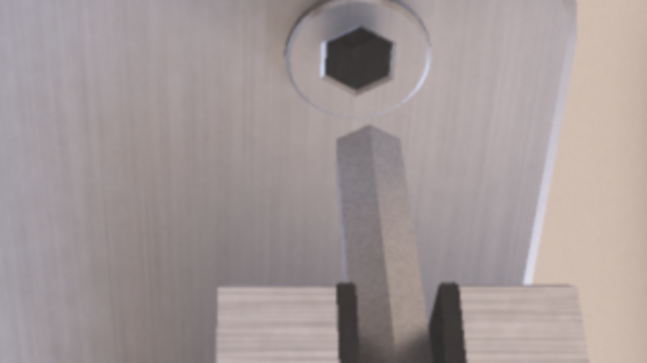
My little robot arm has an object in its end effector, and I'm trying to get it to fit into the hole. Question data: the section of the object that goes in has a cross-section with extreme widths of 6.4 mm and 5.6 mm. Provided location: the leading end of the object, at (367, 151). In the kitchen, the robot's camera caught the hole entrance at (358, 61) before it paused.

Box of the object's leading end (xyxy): [335, 123, 399, 178]
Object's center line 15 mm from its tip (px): (380, 265)
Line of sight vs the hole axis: 33 degrees
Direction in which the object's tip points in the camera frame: [0.00, -0.58, 0.81]
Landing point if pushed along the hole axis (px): (360, 92)
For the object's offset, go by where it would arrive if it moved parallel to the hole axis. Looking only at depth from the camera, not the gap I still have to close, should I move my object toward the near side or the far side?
Toward the near side.
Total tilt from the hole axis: 0 degrees
